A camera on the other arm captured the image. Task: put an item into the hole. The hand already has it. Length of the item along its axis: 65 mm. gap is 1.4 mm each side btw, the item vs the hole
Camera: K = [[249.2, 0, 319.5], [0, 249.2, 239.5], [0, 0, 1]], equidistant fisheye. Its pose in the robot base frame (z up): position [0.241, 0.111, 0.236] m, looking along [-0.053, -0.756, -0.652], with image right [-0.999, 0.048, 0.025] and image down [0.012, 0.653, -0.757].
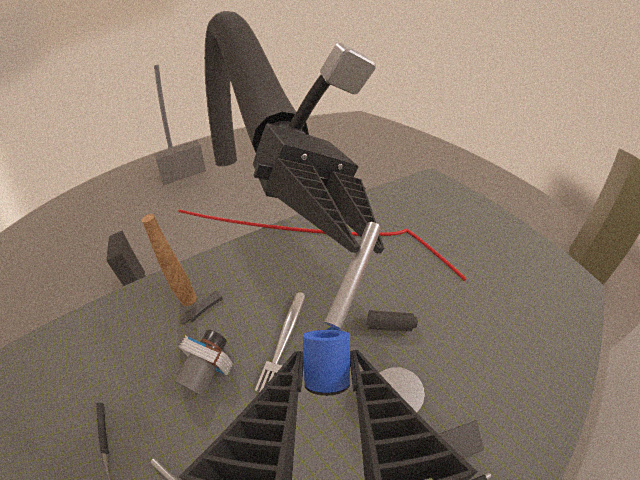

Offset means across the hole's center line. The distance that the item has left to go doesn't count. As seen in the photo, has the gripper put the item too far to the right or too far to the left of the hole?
It has put it too far to the right.
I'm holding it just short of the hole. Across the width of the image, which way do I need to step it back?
To the left.
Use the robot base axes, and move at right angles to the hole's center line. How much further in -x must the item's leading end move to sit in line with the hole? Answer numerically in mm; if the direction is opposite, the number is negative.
-3.5
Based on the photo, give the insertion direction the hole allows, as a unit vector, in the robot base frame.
[0.00, 0.76, -0.65]
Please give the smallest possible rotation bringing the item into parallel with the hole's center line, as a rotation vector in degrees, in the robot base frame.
[-18, 18, 20]
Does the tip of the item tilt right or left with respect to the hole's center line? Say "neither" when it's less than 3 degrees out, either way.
Left
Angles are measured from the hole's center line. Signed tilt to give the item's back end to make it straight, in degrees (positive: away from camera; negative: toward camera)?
-21°
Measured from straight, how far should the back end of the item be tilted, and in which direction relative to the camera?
21°, toward the camera
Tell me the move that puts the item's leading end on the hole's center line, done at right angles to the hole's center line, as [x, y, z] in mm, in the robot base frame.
[3.5, 2.7, 3.1]
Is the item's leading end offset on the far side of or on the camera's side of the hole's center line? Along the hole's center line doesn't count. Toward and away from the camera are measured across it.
Far side
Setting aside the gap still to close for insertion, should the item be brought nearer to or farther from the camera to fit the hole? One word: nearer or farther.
nearer
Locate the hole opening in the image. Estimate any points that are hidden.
x=326, y=334
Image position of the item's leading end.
x=332, y=325
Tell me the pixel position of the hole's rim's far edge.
x=326, y=332
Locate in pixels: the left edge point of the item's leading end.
x=324, y=322
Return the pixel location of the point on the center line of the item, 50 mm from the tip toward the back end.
x=365, y=247
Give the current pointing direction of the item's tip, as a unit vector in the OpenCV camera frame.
[-0.41, 0.80, -0.44]
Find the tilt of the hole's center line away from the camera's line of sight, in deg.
77 degrees
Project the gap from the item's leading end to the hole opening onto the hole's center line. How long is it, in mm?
3.8 mm
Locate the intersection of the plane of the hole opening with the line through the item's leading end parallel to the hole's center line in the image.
x=332, y=332
